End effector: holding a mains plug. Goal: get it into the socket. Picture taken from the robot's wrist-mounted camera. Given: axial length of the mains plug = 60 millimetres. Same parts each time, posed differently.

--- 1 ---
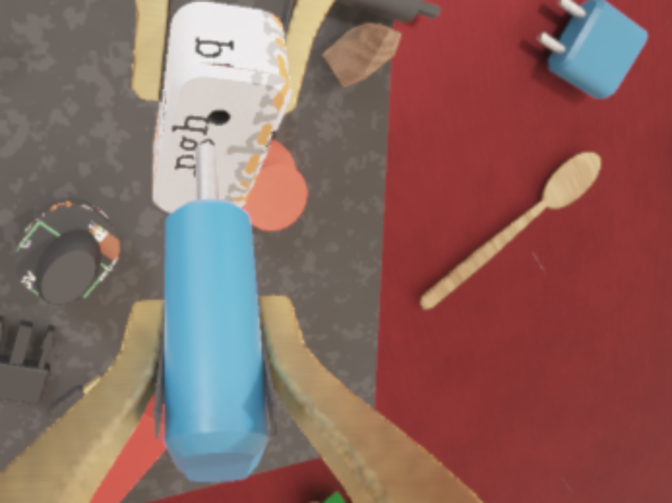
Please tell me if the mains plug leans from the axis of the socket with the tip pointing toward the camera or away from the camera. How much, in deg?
0°
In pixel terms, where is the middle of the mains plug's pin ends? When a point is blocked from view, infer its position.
(206, 177)
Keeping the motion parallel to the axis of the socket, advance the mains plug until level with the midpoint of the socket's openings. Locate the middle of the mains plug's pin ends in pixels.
(205, 152)
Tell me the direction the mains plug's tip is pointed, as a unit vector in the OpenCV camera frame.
[-0.03, -0.88, 0.47]

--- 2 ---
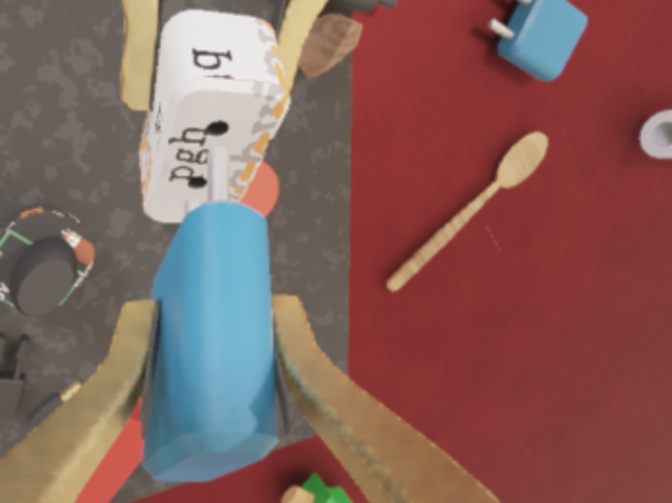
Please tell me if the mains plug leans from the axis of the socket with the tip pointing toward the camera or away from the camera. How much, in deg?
3° away
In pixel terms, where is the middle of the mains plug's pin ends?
(205, 178)
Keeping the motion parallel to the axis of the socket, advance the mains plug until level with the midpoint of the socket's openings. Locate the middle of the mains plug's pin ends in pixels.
(203, 165)
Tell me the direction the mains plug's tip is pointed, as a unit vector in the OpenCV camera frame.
[0.00, -0.88, 0.48]

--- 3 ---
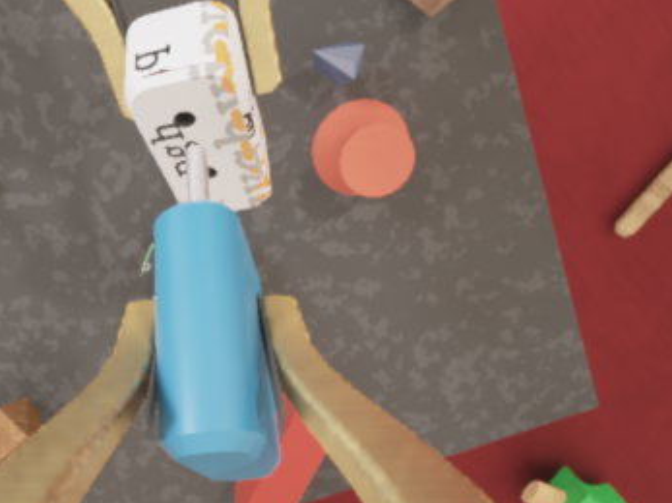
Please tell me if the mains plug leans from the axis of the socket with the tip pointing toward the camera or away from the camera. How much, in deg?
0°
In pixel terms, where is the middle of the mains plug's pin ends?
(206, 178)
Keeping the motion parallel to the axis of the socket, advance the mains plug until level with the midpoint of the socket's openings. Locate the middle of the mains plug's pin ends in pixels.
(204, 150)
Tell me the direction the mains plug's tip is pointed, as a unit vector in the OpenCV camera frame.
[-0.07, -0.88, 0.48]

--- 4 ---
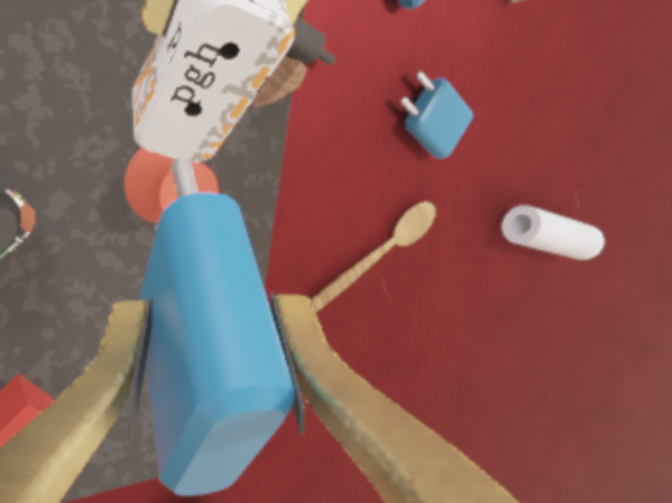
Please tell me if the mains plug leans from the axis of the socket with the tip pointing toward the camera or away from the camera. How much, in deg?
5° away
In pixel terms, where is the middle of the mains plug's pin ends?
(171, 195)
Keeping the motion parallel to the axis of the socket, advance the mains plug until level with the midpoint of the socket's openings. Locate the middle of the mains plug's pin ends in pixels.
(164, 108)
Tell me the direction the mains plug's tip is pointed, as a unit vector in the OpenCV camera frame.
[-0.18, -0.77, 0.61]

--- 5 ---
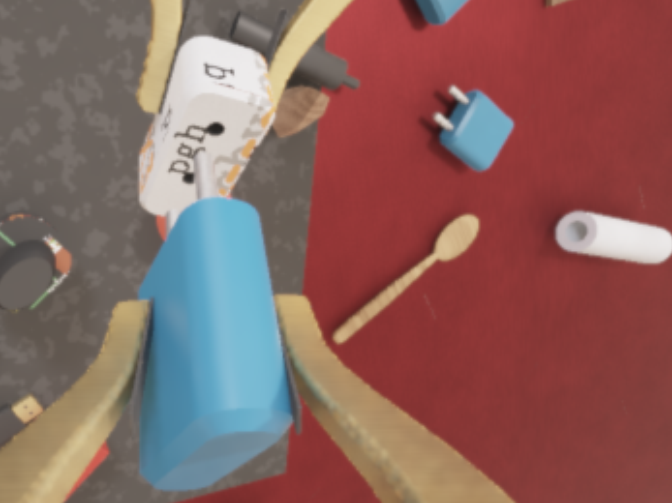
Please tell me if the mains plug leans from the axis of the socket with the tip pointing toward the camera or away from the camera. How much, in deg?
1° away
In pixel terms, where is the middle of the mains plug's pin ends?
(187, 187)
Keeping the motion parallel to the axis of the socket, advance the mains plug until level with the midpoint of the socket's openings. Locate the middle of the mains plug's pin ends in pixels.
(183, 120)
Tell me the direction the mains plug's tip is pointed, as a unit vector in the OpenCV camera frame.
[-0.08, -0.82, 0.56]

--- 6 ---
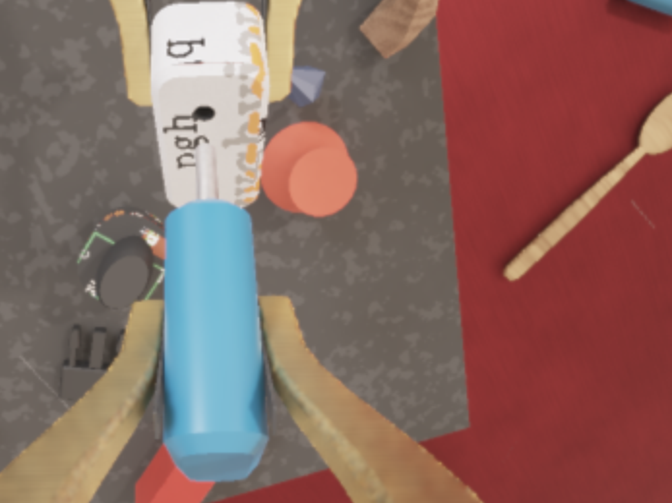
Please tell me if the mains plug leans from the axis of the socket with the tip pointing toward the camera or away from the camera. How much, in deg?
0°
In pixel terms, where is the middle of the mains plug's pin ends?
(206, 177)
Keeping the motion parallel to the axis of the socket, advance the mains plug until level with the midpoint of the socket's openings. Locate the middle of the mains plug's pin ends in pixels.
(205, 143)
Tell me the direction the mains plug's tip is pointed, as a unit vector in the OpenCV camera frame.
[-0.03, -0.88, 0.47]

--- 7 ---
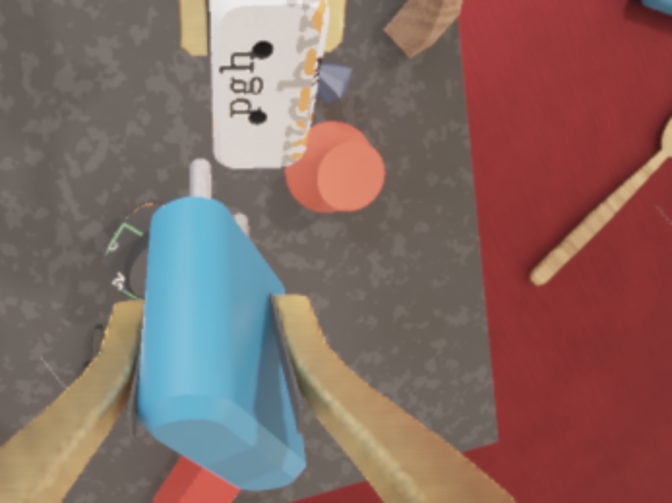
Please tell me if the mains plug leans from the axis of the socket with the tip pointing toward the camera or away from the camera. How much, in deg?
6° away
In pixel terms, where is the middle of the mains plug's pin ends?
(220, 193)
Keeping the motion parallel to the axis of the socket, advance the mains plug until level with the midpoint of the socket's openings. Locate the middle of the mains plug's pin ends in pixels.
(217, 128)
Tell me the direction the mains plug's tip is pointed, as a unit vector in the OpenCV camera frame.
[-0.01, -0.78, 0.63]

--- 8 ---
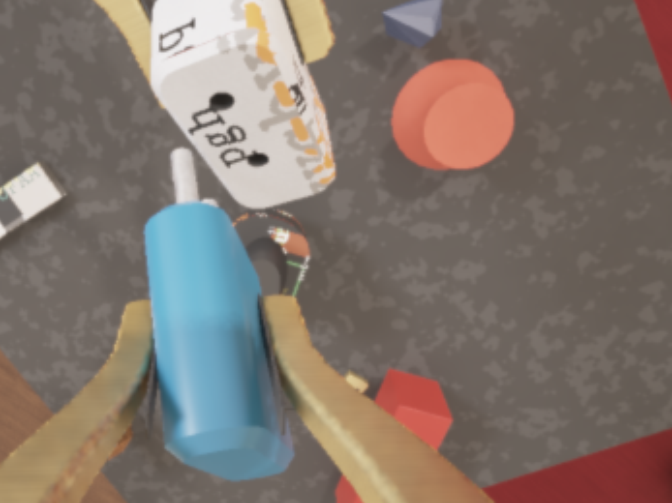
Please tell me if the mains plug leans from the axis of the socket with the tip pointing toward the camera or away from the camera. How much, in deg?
1° away
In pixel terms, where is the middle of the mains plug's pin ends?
(195, 180)
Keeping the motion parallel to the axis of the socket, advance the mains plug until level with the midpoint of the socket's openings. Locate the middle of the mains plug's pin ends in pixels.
(195, 177)
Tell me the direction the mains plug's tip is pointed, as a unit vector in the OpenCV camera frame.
[-0.14, -0.86, 0.49]
